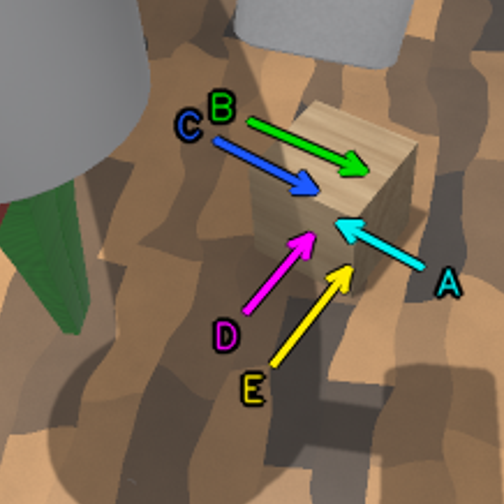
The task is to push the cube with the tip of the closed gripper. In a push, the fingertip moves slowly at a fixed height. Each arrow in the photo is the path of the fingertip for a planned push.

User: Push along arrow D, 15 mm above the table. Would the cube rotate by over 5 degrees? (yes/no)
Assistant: no
